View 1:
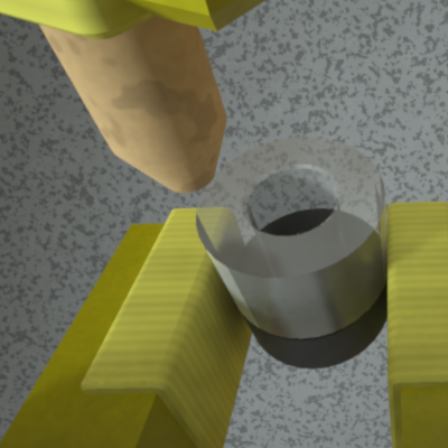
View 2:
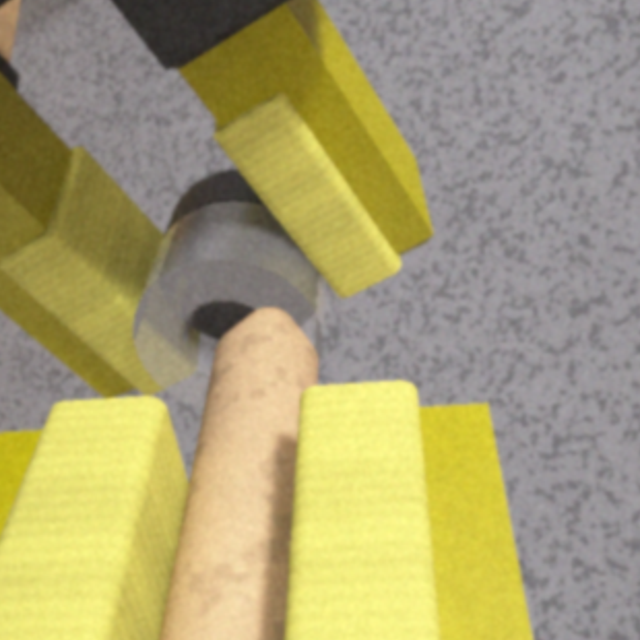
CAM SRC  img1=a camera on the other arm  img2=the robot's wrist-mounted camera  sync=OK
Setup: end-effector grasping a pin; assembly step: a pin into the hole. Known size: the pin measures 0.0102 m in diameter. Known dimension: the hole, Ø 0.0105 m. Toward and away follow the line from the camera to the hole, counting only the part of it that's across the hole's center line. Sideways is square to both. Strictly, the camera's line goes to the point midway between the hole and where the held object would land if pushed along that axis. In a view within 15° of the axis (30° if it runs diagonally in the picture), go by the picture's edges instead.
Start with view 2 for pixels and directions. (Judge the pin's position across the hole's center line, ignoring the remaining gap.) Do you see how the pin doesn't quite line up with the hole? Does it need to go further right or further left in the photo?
It needs to go further left.

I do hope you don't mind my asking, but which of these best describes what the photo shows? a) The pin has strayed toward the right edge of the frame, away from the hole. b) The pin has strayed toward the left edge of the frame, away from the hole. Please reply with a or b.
a

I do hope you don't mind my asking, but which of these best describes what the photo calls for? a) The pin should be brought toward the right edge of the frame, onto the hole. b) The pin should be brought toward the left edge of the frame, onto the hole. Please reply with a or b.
b

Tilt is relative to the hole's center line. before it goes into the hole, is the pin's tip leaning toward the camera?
yes

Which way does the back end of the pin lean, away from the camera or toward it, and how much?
Away from the camera, 2.5 degrees.

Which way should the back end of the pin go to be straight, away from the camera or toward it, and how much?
Toward the camera, 2.5 degrees.

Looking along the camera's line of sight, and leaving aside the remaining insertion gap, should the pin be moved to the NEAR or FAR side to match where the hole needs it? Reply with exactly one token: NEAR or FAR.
FAR

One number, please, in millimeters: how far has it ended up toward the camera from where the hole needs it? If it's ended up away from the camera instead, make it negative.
+8.0 mm

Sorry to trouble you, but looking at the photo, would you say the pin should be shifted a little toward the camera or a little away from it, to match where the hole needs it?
away
